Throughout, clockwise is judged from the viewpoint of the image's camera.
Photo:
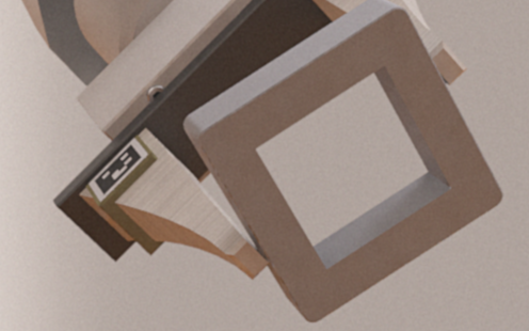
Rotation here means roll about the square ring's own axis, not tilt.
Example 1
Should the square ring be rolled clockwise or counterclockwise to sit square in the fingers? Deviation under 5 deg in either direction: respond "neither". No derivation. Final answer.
counterclockwise
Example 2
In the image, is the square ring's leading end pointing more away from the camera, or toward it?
toward
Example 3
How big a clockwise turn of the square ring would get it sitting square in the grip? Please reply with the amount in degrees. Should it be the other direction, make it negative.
-12.9
